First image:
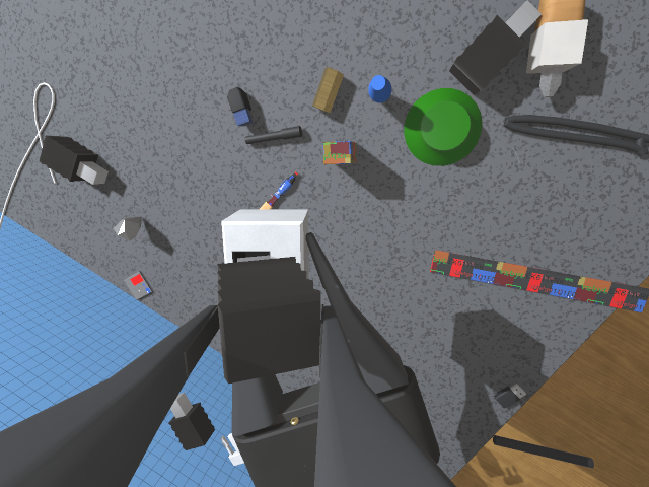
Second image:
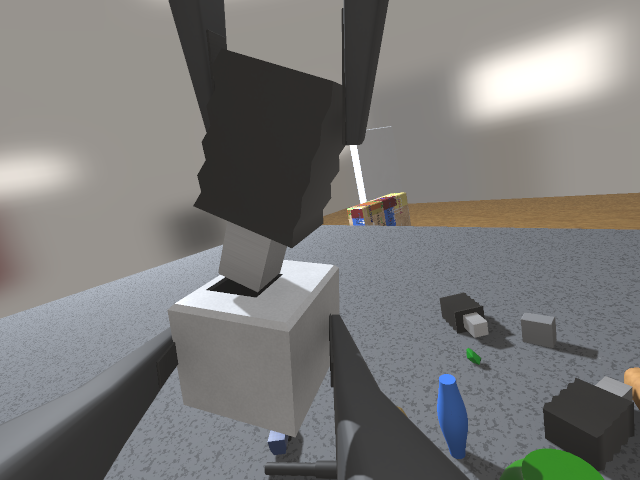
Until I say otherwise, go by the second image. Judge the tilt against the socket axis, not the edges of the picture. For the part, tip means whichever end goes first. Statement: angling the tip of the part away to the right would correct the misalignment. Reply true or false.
true
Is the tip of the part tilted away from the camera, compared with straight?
Yes
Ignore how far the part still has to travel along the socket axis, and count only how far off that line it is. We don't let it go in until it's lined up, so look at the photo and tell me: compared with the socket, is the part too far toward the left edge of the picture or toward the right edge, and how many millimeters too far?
Toward the right edge, 1.7 mm
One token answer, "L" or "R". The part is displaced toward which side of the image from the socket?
R
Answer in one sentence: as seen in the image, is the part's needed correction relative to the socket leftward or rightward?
Its needed correction is leftward.
